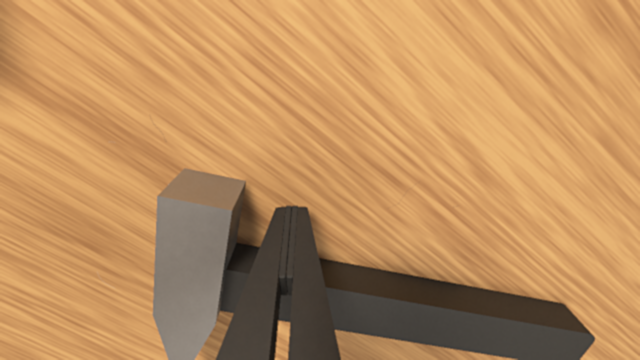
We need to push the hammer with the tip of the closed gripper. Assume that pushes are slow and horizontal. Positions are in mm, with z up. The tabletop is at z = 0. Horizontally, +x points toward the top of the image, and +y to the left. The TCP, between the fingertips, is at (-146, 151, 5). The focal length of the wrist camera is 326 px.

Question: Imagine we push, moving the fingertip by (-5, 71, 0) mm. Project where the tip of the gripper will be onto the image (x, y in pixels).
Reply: (130, 225)

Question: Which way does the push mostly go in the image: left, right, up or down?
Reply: left

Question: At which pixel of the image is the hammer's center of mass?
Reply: (221, 273)

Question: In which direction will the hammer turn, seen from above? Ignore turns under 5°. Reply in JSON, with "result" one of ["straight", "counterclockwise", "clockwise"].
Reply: {"result": "counterclockwise"}
